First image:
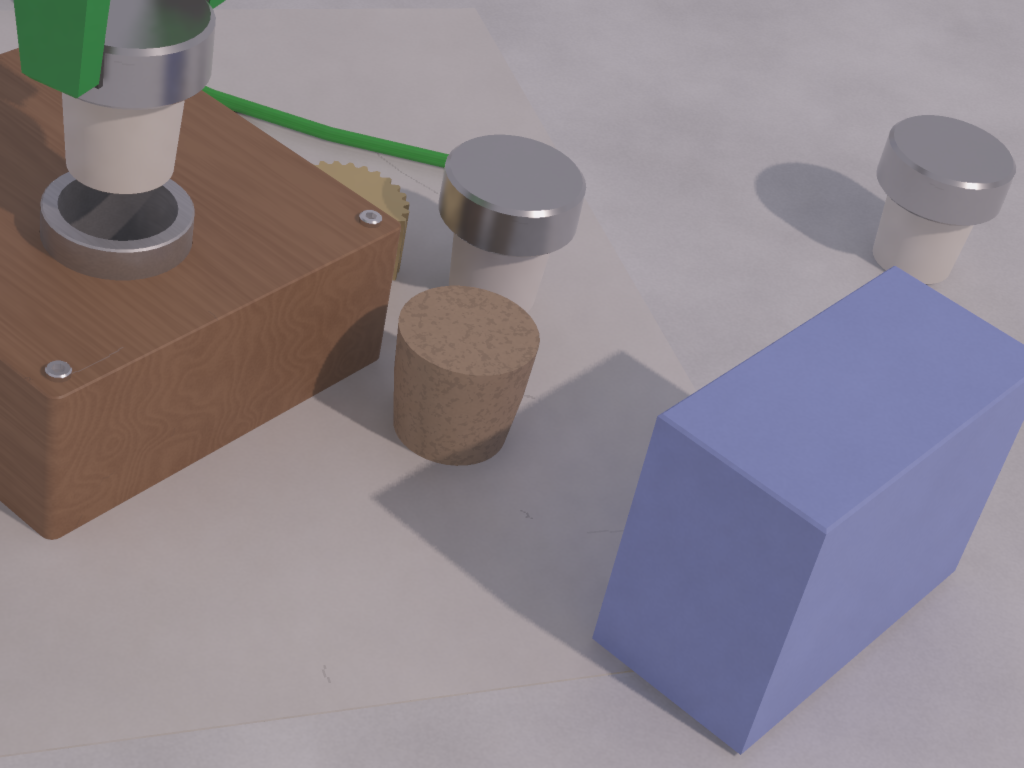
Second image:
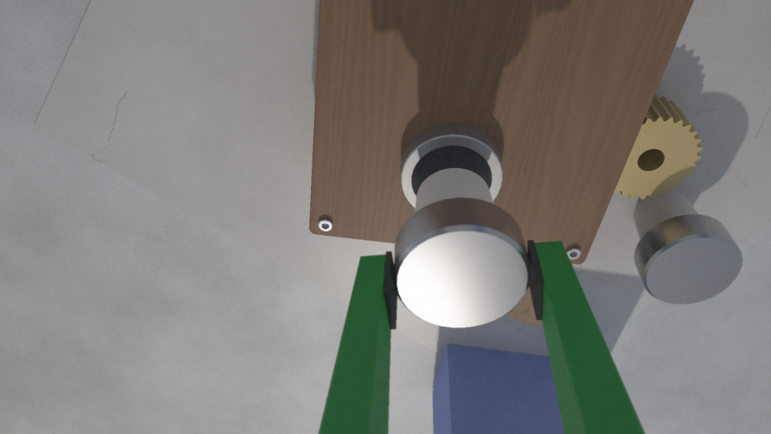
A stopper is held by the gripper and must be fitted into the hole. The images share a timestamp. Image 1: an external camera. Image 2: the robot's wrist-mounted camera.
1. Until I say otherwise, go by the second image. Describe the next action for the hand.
It's lined up and straight, so slide it straight in.

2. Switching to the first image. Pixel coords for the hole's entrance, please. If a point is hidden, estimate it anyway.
[118, 205]

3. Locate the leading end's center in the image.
[120, 164]

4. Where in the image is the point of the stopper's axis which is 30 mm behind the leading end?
[126, 30]

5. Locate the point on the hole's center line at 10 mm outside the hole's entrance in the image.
[120, 164]

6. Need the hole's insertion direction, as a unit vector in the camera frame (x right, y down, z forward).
[-0.17, 0.76, 0.63]

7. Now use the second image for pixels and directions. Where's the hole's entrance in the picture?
[451, 180]

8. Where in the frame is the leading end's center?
[453, 199]

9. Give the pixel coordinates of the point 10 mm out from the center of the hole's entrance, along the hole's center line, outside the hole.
[453, 199]

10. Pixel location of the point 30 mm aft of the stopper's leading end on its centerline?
[460, 268]

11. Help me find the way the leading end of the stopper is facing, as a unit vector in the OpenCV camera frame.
[0.03, -0.60, 0.80]

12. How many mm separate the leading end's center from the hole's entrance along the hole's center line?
9.9 mm

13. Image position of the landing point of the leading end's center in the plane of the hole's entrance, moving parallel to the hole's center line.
[451, 180]

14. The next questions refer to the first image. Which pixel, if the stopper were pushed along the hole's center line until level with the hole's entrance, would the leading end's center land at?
[118, 205]
